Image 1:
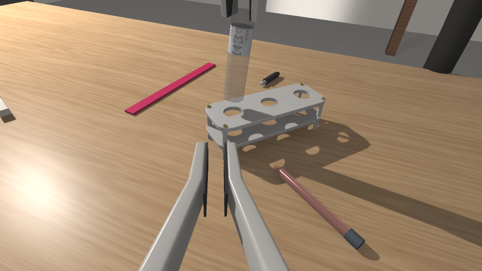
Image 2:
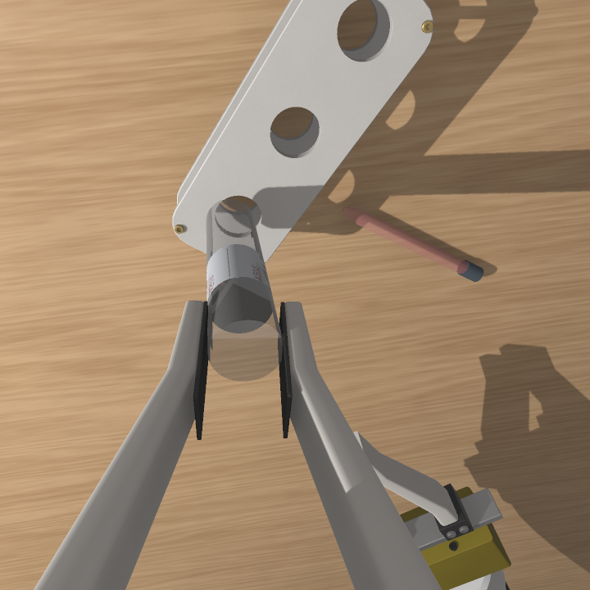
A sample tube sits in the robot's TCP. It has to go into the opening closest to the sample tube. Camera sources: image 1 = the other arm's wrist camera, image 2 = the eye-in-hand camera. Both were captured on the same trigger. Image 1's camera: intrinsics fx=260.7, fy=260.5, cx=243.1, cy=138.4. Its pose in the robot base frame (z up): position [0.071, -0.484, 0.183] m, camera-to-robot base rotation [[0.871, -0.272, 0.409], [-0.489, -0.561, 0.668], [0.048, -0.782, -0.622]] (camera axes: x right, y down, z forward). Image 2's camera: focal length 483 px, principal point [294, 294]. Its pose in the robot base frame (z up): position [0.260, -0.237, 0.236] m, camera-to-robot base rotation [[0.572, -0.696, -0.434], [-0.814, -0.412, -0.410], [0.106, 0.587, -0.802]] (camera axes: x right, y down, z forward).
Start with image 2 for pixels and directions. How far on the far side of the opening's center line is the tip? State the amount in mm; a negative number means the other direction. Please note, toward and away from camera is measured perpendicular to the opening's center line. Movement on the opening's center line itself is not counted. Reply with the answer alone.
-4.6
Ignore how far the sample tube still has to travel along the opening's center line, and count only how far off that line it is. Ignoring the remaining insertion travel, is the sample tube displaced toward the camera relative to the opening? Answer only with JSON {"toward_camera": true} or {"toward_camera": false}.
{"toward_camera": true}
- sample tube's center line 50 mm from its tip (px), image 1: [239, 47]
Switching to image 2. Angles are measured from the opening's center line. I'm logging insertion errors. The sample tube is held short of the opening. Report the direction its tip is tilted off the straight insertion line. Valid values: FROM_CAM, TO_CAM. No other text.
FROM_CAM
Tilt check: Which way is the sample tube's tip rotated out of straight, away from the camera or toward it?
The tip is rotated 6° away from the camera.
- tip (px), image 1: [233, 98]
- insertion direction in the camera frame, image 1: [-0.05, 0.78, 0.62]
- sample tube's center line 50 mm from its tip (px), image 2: [237, 277]
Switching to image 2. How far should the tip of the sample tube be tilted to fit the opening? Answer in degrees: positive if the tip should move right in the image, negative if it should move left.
+3°
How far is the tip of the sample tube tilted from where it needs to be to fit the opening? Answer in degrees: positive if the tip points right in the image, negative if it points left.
-3°
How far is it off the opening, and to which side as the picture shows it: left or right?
3.6 mm to the left
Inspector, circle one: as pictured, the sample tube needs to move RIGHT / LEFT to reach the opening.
Right
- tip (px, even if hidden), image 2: [230, 220]
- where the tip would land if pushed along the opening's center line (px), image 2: [230, 207]
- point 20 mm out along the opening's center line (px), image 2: [239, 239]
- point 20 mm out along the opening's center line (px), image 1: [234, 94]
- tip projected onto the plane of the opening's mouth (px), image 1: [232, 108]
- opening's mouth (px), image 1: [233, 111]
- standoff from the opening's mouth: 12.4 mm
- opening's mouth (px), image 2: [238, 217]
